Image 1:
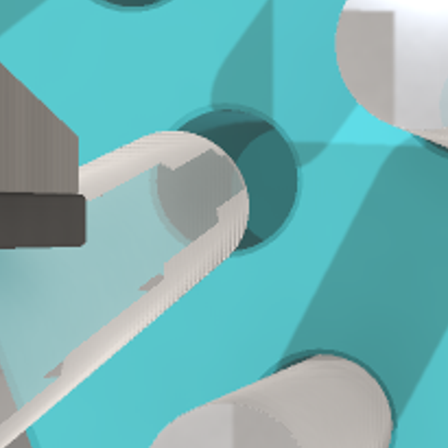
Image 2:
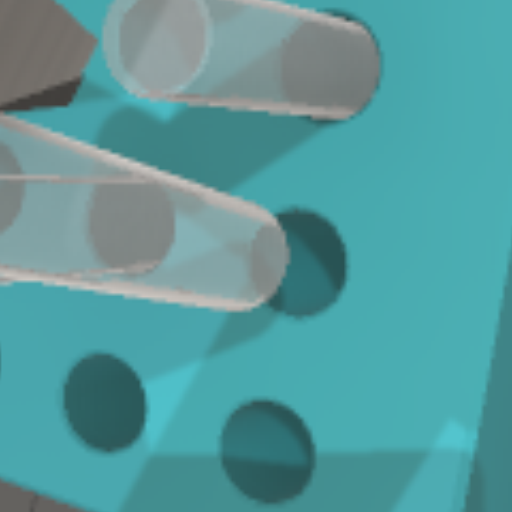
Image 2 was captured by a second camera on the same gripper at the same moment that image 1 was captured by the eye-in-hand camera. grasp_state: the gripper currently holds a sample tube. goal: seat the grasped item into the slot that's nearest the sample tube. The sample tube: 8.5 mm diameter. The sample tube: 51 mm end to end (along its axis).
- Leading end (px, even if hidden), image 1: (179, 201)
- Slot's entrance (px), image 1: (225, 180)
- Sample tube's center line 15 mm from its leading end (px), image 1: (105, 249)
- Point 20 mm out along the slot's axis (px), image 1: (145, 172)
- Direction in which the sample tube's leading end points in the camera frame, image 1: [0.04, -0.17, 0.98]
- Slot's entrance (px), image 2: (294, 263)
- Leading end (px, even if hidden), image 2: (240, 256)
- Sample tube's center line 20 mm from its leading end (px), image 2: (124, 228)
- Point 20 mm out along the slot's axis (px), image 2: (176, 278)
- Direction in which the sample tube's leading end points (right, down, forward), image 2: [0.27, 0.23, 0.93]
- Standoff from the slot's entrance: 11.7 mm
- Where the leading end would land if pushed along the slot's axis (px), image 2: (304, 250)
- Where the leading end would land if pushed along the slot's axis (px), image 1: (223, 203)
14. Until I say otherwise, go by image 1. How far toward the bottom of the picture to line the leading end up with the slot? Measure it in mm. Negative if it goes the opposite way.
-1.5
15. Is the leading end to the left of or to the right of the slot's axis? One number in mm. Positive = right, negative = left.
-0.1
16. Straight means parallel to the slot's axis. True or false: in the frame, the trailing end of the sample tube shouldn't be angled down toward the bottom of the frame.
True
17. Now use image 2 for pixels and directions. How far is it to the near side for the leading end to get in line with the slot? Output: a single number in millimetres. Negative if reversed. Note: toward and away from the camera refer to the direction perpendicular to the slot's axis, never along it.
-1.0
